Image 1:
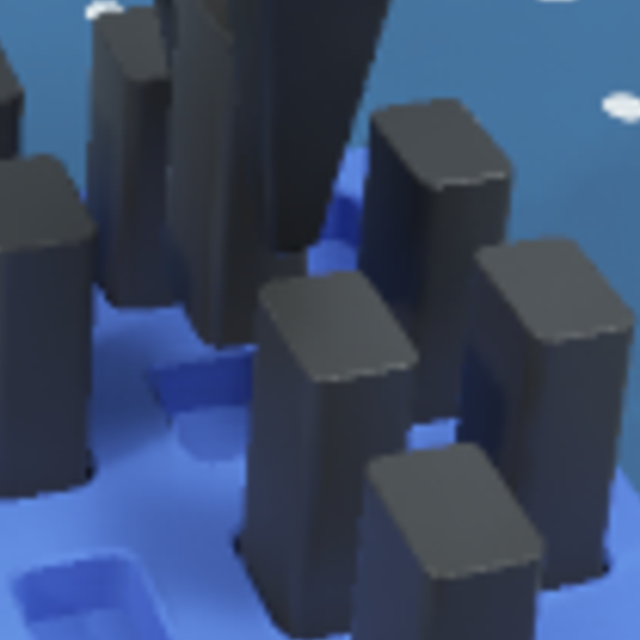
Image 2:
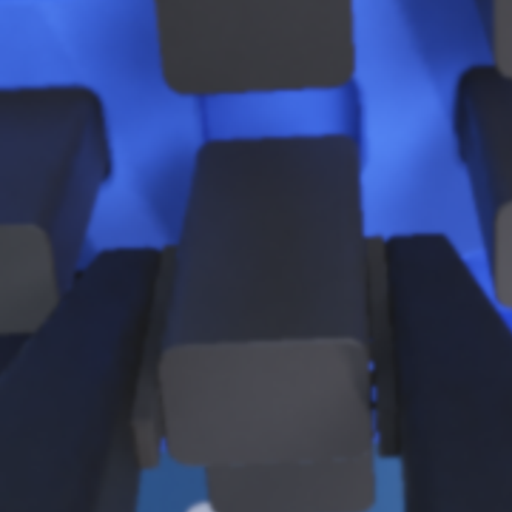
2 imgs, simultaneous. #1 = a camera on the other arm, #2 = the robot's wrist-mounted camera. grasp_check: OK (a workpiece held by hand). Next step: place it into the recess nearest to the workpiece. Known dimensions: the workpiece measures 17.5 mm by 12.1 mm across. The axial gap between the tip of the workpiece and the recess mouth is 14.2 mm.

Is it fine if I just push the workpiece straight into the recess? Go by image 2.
Yes. It's lined up and straight, so slide it straight in.
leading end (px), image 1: (231, 300)
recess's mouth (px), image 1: (224, 403)
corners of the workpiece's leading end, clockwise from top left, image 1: (156, 266), (255, 251), (308, 336), (205, 353)
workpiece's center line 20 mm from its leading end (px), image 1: (241, 147)
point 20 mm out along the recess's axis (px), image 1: (233, 256)
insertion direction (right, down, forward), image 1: [-0.07, 0.92, 0.38]
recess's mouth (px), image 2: (281, 130)
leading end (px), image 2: (280, 186)
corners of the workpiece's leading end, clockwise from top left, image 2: (193, 139), (359, 131), (363, 232), (203, 239)
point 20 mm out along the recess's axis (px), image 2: (277, 212)
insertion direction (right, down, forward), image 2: [0.00, -0.42, 0.91]
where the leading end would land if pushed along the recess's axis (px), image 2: (283, 130)
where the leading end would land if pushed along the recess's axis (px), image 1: (224, 404)
